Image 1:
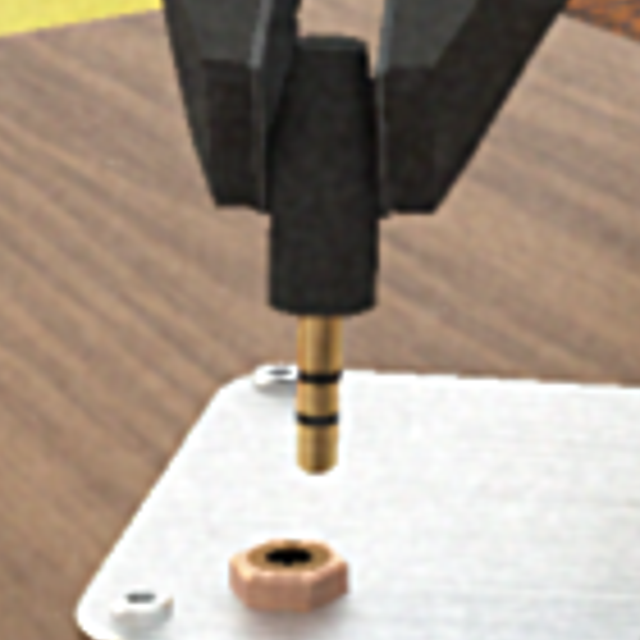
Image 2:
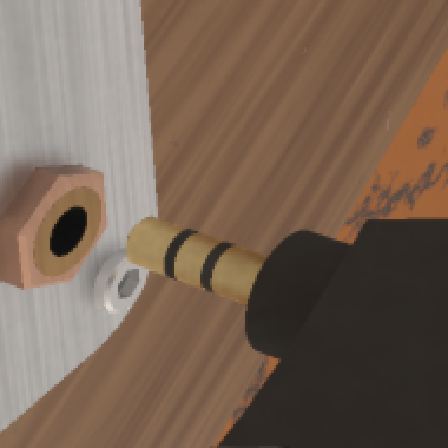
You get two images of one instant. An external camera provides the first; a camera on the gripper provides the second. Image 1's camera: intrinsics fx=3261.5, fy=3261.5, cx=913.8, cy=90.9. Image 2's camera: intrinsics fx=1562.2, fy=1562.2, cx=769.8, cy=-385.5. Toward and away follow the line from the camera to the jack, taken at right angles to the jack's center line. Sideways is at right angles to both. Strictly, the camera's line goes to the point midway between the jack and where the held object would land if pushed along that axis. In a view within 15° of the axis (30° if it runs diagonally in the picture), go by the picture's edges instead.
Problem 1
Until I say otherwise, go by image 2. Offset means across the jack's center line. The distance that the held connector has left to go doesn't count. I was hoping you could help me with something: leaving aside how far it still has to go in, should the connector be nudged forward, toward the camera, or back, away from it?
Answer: back

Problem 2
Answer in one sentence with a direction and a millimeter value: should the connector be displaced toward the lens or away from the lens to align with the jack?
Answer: It should be displaced 1.6 mm away from the lens.

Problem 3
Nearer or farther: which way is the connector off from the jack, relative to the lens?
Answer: Nearer

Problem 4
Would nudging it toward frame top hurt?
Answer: Yes
